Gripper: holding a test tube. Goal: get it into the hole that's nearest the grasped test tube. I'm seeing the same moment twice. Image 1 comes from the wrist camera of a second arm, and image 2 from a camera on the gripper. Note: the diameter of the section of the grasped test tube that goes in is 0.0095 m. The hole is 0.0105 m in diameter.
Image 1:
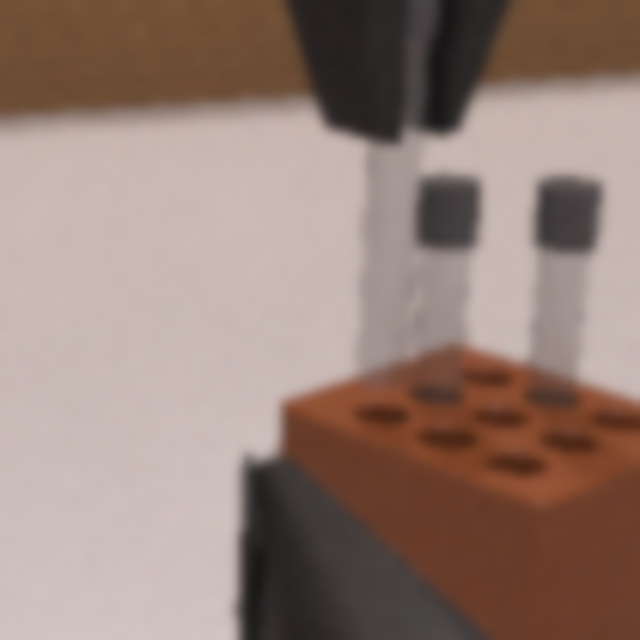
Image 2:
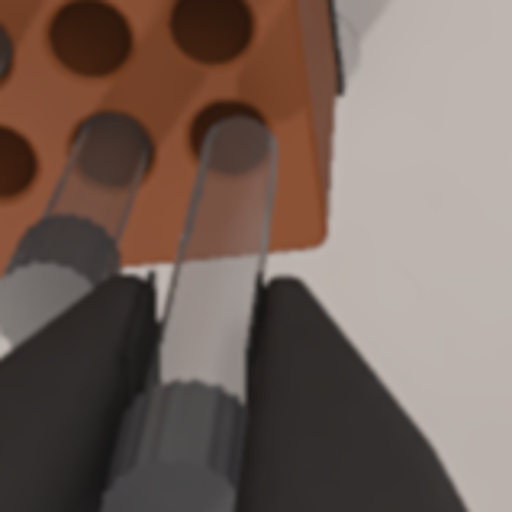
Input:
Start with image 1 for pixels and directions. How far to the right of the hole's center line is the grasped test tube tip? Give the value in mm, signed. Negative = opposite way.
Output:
-0.4
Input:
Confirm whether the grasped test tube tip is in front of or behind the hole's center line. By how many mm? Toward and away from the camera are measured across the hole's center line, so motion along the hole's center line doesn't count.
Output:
2.9 mm in front
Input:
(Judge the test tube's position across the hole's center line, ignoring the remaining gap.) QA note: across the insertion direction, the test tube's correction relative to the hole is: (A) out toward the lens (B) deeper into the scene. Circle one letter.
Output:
B
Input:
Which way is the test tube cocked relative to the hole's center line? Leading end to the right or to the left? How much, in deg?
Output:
0°
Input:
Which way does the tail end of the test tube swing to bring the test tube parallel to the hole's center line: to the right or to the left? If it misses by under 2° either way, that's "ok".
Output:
ok
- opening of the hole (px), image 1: (382, 412)
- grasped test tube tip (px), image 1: (381, 380)
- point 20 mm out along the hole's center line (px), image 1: (387, 311)
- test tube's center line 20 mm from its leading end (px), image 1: (387, 277)
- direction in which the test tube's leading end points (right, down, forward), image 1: [0.00, 0.93, 0.36]
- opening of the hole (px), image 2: (229, 140)
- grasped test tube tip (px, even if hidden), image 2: (241, 150)
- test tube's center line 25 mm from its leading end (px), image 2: (225, 238)
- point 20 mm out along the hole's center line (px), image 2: (214, 207)
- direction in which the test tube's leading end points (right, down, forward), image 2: [-0.01, -0.41, 0.91]
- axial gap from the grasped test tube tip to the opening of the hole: 7.5 mm
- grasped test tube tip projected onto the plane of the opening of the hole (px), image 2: (245, 127)
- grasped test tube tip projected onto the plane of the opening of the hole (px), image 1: (379, 418)
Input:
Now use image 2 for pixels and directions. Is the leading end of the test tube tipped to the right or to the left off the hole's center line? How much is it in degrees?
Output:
0°
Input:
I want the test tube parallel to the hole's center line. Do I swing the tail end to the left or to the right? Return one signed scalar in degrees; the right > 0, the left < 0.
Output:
0
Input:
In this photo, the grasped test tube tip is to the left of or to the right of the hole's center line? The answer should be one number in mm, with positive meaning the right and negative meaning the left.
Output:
+1.7
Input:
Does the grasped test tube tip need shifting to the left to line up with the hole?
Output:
yes
